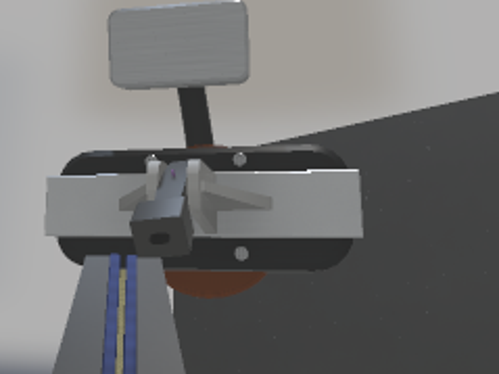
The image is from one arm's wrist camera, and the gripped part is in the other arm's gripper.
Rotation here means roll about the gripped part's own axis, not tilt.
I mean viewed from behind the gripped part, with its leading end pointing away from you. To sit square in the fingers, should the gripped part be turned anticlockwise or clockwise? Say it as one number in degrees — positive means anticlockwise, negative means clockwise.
7
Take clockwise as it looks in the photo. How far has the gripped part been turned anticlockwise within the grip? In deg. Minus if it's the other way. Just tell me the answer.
7
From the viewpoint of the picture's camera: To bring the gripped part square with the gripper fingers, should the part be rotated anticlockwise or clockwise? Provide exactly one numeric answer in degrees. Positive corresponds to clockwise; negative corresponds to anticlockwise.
7
